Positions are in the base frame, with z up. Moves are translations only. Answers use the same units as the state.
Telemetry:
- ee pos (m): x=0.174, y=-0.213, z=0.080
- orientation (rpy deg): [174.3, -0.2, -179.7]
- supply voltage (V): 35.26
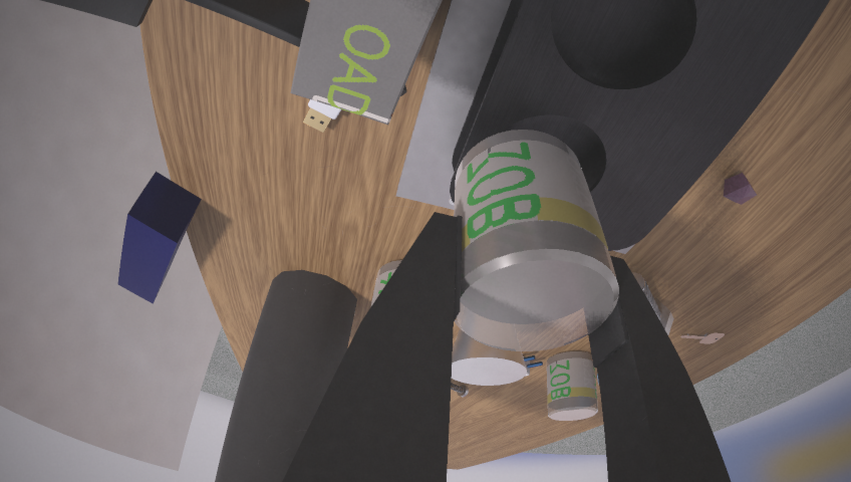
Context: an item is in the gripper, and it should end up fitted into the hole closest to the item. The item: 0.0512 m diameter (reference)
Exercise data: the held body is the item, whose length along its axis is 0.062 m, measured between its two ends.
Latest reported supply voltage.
35.26 V
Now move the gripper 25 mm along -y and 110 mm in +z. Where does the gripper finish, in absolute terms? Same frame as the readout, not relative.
x=0.174, y=-0.238, z=0.190
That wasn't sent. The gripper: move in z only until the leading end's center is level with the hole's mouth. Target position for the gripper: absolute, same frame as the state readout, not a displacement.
x=0.174, y=-0.213, z=0.067
